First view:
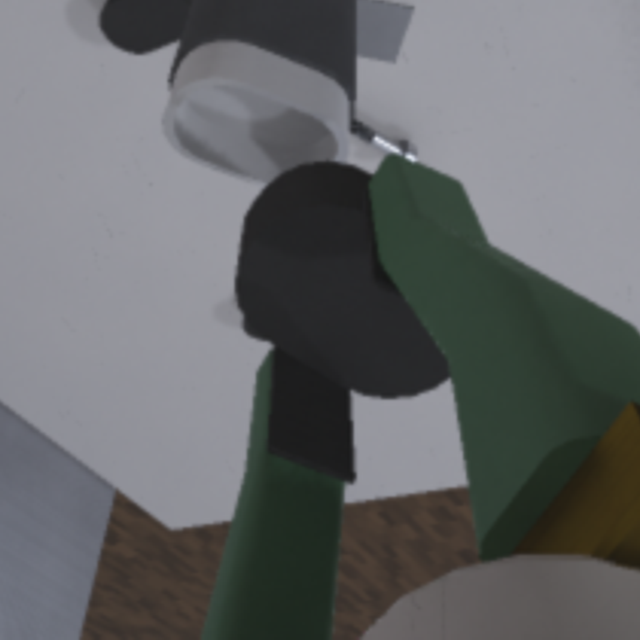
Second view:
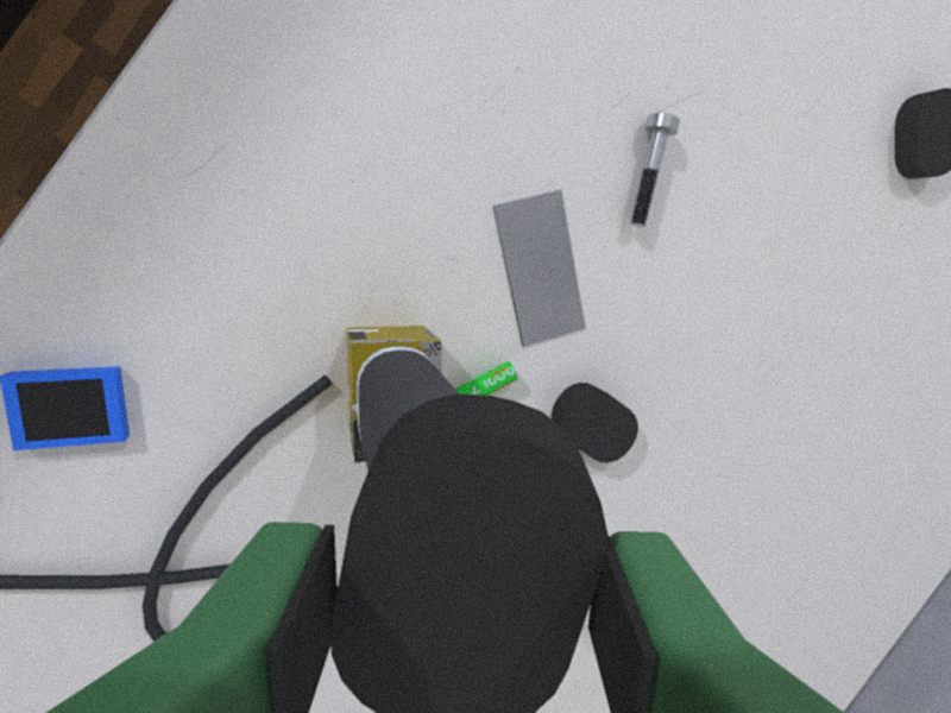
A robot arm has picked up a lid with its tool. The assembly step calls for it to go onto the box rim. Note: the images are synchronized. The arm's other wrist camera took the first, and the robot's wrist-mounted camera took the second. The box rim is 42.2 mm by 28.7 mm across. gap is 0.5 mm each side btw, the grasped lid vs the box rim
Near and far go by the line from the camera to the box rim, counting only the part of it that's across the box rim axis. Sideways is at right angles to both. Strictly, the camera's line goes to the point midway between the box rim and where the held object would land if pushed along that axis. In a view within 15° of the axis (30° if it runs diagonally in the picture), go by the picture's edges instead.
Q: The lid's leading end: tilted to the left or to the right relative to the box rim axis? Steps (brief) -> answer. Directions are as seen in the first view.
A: Leading end at [355, 253]
10 mm back along its center line: [359, 293]
If it were straight, that would be at [355, 304]
The difference has a component of 2.2 px to the right
At about 5.59 px/mm, that's 2.2 / 5.59 = 0.4 mm
Its rear end leans asin(0.4 / 10) = 2° that way, so its leading end points to the left
Answer: Left

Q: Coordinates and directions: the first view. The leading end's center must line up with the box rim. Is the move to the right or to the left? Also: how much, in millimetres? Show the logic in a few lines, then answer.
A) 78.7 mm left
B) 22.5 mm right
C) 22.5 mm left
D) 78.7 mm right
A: Leading end at [355, 253], box rim at [255, 138]
Gap along the axis ≈ 25.6 mm
Pushed straight on, it lands at [356, 148]
Its miss has a component of 101.4 px to the right
Scale that way ≈ 4.5 px/mm
Offset = 101.4 / 4.5 = 22.5 mm
Answer: C

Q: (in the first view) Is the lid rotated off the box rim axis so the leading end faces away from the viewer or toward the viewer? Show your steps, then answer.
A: Leading end at [355, 253]
10 mm back along its center line: [359, 293]
If it were straight, that would be at [355, 304]
The difference has a component of 8.9 px toward the viewer
At about 3.29 px/mm, that's 8.9 / 3.29 = 2.7 mm
Its rear end leans asin(2.7 / 10) = 16° that way, so its leading end points away from the viewer
Answer: Away

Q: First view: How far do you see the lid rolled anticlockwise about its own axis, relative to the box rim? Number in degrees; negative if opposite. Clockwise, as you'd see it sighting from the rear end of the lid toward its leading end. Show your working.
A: Across its leading end, its midline runs from [260, 191] to [446, 312]
Matched to the box rim, that would run from [248, 208] to [459, 297]
So it's rolled about 11° clockwise
Answer: -11

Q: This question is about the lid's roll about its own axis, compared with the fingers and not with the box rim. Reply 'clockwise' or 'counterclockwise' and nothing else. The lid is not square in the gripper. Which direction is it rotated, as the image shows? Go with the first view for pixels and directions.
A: clockwise

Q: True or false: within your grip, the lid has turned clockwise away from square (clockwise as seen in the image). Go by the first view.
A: True

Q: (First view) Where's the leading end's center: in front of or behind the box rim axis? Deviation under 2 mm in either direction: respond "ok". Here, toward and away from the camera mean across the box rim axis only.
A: ok
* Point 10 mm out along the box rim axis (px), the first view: [249, 175]
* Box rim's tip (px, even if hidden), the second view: [471, 559]
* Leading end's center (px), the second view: [466, 536]
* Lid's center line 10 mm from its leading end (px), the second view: [465, 580]
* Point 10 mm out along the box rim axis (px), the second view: [485, 589]
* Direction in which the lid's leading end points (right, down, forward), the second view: [0.00, -0.27, 0.96]
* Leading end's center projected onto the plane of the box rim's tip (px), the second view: [433, 468]
